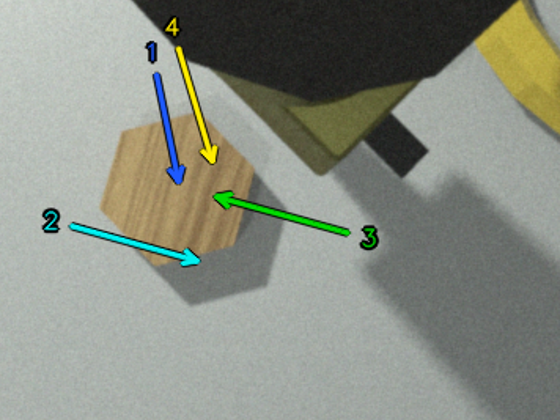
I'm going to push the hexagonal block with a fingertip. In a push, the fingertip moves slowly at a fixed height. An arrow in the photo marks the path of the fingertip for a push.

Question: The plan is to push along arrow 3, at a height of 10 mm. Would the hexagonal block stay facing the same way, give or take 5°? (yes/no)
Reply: yes

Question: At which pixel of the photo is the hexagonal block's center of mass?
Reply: [179, 189]
